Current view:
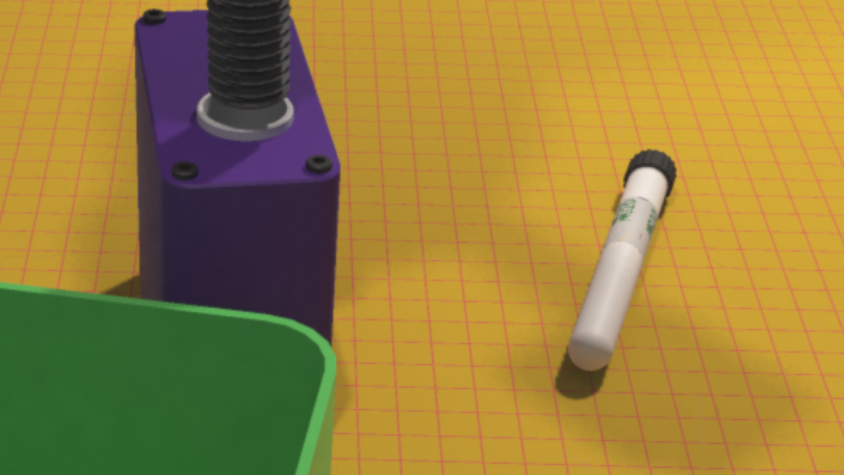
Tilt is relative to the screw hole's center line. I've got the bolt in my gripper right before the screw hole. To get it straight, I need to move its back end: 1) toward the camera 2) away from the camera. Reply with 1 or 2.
2
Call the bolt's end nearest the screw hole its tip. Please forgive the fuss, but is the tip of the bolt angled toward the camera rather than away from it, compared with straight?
No
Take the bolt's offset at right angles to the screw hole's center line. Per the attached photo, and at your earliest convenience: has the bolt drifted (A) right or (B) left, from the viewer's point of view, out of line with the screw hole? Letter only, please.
A
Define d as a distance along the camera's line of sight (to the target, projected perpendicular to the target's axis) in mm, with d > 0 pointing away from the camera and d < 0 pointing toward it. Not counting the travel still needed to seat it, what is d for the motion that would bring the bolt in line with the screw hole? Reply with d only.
3.5
